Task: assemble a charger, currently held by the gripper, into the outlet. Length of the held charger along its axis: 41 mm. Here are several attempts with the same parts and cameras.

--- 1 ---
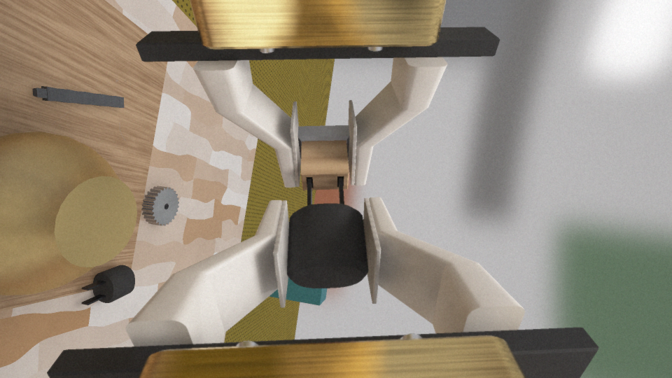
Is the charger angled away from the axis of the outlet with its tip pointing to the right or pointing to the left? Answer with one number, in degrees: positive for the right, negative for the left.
0.0

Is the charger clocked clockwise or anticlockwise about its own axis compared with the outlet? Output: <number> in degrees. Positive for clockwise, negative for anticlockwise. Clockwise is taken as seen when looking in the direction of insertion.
0.0

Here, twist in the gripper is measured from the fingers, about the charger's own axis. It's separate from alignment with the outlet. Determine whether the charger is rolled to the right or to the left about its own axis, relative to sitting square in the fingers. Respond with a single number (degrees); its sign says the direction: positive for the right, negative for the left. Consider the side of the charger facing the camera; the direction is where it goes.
0.0
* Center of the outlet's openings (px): (325, 182)
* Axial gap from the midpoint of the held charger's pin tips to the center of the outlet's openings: 0.1 mm

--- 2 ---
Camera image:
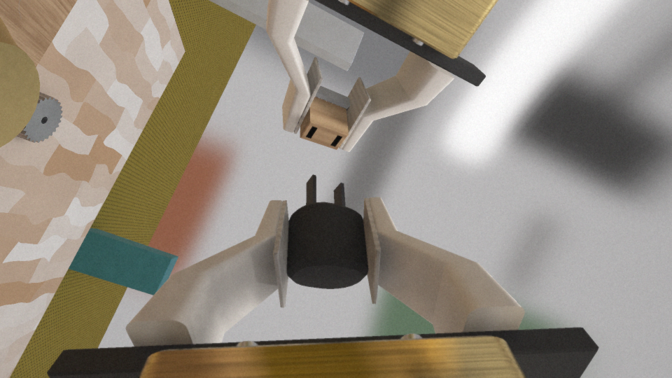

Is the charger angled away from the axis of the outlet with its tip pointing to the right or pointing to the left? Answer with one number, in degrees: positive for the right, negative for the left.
0.0

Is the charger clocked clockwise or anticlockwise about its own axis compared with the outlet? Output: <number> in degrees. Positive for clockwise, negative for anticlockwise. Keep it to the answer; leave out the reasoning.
0.0

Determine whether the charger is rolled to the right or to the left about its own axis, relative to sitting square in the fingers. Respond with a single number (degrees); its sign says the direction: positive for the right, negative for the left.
27.6
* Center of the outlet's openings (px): (324, 136)
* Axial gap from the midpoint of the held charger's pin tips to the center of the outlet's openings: 25.8 mm

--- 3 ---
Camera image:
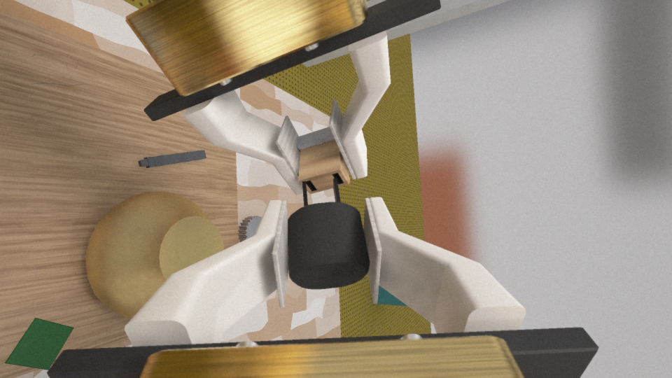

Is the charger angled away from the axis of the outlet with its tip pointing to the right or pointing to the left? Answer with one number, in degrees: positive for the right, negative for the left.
-6.0

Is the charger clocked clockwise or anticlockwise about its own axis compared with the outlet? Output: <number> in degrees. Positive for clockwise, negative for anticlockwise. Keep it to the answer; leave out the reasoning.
22.3

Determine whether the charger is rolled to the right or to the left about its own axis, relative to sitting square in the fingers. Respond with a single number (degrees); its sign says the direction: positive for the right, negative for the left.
0.0
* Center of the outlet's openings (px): (324, 182)
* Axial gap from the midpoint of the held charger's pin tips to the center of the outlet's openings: 3.9 mm

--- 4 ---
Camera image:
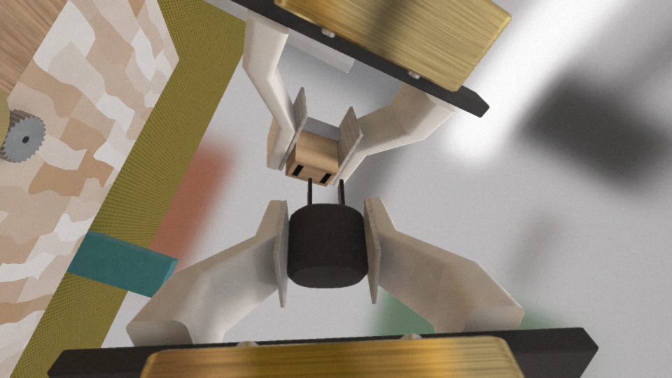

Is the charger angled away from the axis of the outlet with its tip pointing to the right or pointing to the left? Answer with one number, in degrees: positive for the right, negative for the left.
0.0

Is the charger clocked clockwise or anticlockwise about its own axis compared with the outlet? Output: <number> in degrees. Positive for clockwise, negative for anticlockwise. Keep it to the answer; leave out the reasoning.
-20.1

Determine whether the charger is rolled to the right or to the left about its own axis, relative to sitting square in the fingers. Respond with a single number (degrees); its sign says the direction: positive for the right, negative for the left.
7.2
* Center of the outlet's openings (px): (311, 174)
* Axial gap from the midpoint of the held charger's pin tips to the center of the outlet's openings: 3.6 mm

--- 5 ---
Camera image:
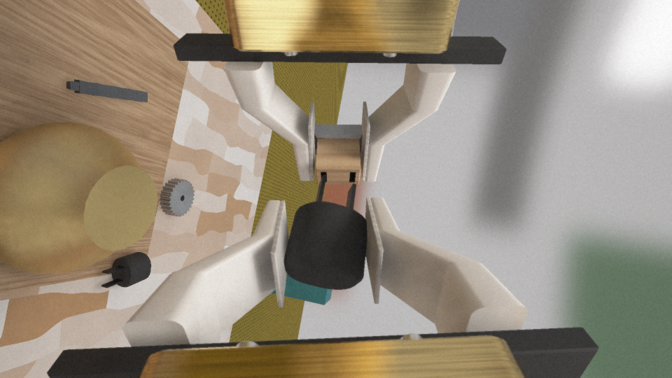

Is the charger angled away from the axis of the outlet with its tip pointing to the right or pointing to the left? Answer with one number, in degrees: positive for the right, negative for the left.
7.7

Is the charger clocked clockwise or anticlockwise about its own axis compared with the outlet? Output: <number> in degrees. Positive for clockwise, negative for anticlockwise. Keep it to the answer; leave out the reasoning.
16.3

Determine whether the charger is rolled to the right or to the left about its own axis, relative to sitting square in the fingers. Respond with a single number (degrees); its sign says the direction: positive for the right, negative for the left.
16.4
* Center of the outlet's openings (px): (338, 177)
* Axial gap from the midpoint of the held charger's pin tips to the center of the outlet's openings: 7.7 mm

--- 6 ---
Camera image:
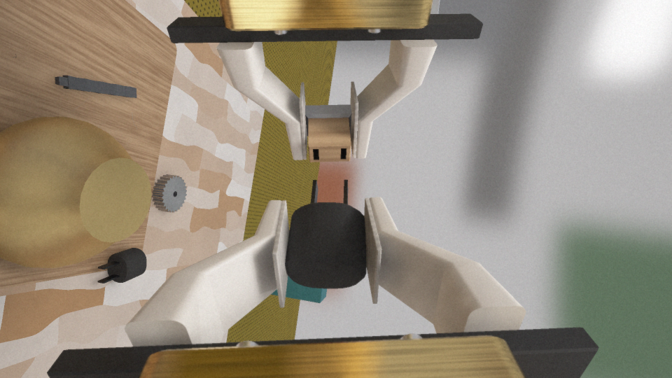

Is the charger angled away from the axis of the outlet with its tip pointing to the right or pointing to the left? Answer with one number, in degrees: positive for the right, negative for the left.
4.6

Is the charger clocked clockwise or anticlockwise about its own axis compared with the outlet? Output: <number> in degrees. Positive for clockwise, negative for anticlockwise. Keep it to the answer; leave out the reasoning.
-3.7

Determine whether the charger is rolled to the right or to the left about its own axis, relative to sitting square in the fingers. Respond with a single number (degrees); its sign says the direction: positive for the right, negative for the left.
-3.5
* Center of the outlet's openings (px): (329, 154)
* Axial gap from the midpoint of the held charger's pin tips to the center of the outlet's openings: 20.1 mm
